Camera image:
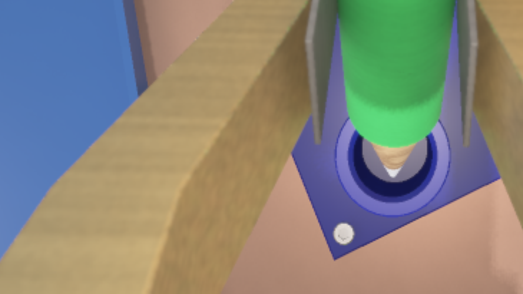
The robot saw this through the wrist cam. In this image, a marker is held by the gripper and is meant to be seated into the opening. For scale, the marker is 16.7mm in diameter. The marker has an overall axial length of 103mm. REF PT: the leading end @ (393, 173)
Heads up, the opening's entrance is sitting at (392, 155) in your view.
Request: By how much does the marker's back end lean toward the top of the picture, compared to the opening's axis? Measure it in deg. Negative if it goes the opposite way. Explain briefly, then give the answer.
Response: Leading end at (393, 173)
50 mm back along its center line: (395, 66)
If it were straight, that would be at (388, 196)
The difference has a component of 129.1 px toward the top of the picture
At about 6.67 px/mm, that's 129.1 / 6.67 = 19.4 mm
Its back end leans asin(19.4 / 50) = 23° that way, so its leading end points toward the bottom of the picture
Final answer: 23
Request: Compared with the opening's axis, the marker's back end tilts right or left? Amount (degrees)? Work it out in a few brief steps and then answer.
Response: Leading end at (393, 173)
50 mm back along its center line: (395, 66)
If it were straight, that would be at (388, 196)
The difference has a component of 5.5 px right
At about 6.41 px/mm, that's 5.5 / 6.41 = 0.9 mm
Its back end leans asin(0.9 / 50) = 1° that way, so its leading end points left
Final answer: right, 1 degree
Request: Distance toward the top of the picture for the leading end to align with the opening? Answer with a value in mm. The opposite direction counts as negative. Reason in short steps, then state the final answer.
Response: Leading end at (393, 173), opening at (392, 155)
Gap along the axis ≈ 2.1 mm
Pushed straight in, it lands at (393, 172)
Its miss has a component of 17.2 px toward the bottom of the picture
Scale that way ≈ 4.91 px/mm
Offset = 17.2 / 4.91 = 3.5 mm
Final answer: 3.5
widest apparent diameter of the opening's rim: 84 px
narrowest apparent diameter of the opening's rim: 79 px
